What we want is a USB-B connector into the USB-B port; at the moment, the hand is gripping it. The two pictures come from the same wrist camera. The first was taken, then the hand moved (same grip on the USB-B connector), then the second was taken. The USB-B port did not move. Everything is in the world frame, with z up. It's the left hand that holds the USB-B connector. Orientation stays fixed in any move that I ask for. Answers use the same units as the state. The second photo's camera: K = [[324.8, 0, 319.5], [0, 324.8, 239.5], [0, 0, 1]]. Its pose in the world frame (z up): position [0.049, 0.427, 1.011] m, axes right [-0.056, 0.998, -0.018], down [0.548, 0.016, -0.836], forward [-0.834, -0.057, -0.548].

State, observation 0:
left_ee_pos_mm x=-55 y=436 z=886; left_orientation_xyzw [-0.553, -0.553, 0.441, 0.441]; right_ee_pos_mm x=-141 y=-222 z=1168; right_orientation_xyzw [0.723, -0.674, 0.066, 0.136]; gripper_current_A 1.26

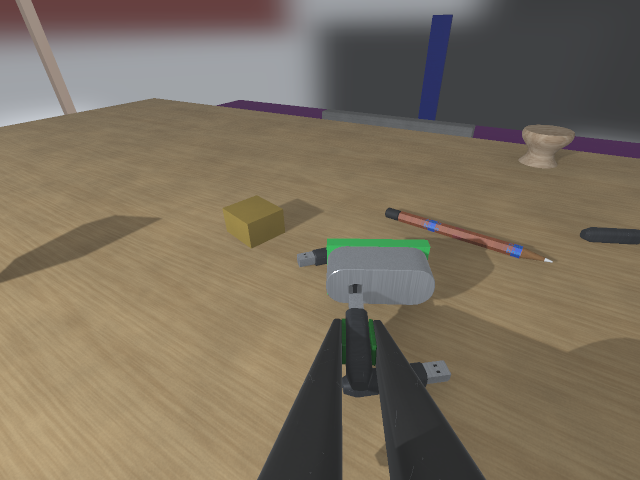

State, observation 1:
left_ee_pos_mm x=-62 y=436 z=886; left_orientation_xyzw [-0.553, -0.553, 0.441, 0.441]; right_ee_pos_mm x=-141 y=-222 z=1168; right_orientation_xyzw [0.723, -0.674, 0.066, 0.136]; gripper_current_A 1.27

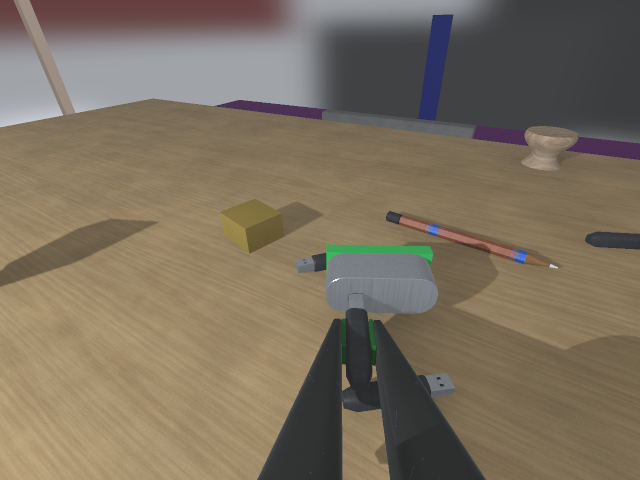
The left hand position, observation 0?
x=-55 y=436 z=886

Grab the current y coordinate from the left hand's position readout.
436
